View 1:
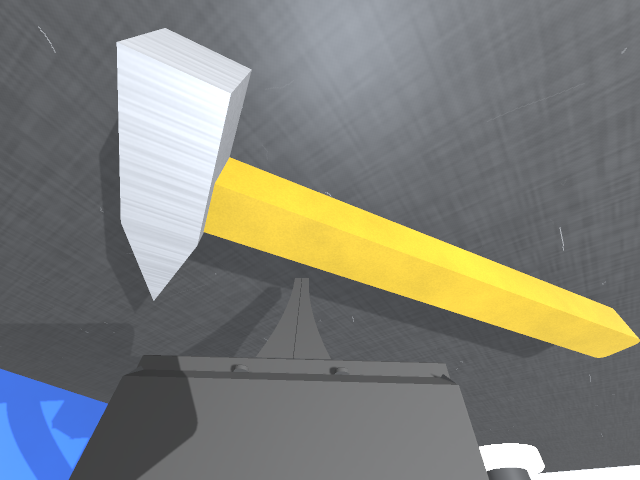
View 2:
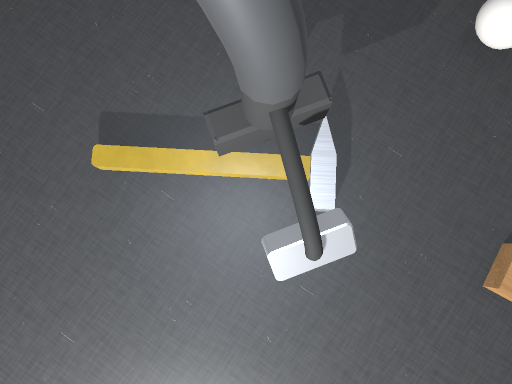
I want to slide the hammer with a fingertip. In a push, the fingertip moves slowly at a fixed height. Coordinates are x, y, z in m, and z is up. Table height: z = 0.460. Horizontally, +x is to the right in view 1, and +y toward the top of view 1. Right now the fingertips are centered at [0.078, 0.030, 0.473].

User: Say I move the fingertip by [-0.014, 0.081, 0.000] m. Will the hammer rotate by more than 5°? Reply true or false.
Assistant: true

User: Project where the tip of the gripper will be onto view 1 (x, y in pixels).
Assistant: [245, 109]

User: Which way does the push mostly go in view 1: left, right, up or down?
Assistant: up

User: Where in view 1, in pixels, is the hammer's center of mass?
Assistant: [225, 195]

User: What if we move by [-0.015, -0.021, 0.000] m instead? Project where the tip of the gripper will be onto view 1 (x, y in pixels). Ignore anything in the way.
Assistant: [276, 307]

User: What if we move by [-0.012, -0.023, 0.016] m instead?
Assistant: [277, 337]

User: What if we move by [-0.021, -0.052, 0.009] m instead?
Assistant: [268, 351]
